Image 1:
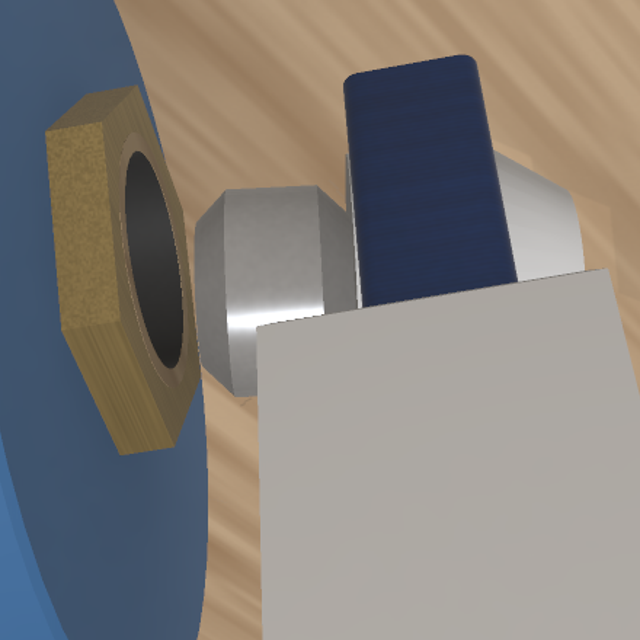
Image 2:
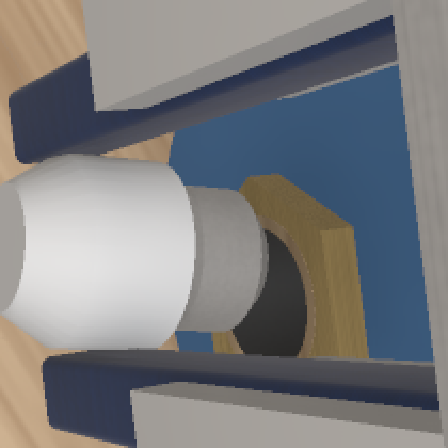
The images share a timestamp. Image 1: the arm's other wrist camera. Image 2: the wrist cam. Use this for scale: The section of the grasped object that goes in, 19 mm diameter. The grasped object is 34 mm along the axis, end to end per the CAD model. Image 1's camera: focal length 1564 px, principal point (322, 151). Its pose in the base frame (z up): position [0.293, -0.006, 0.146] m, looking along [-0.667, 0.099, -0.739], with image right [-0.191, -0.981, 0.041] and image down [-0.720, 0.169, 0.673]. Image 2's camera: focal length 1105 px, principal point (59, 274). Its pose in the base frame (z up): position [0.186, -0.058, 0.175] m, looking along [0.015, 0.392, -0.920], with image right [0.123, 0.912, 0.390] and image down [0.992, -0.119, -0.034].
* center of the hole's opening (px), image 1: (155, 259)
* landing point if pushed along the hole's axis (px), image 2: (257, 259)

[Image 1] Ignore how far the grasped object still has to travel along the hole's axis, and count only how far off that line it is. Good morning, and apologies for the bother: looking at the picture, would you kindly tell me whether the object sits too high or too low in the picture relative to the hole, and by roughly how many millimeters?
Too low, by 3.8 mm
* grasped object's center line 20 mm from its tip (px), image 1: (417, 283)
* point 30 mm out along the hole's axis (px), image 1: (488, 203)

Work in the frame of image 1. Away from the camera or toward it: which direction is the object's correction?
Toward the camera.

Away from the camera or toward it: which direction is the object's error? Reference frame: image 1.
Away from the camera.
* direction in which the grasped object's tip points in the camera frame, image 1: [-1.00, 0.05, -0.01]
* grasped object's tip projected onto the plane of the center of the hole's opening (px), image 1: (171, 298)

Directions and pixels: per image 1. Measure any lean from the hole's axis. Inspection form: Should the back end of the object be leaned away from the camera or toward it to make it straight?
The back end should be leaned 7° toward the camera.

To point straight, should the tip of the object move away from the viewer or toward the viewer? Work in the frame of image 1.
away
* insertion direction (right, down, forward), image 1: [-0.98, 0.17, 0.10]
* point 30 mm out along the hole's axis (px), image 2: (60, 331)

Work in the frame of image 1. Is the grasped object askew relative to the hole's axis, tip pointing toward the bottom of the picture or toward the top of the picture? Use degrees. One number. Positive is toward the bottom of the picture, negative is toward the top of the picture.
-7

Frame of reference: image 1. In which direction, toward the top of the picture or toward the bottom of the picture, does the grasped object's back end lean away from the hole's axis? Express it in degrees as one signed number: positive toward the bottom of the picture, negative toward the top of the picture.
7
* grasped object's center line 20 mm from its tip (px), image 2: (105, 253)
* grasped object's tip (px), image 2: (240, 261)
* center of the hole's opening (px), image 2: (263, 300)
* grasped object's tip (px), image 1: (200, 294)

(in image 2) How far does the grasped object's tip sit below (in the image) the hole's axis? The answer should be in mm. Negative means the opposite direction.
-5.6

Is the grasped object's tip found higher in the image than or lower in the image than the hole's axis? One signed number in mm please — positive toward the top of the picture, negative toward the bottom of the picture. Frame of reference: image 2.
5.6
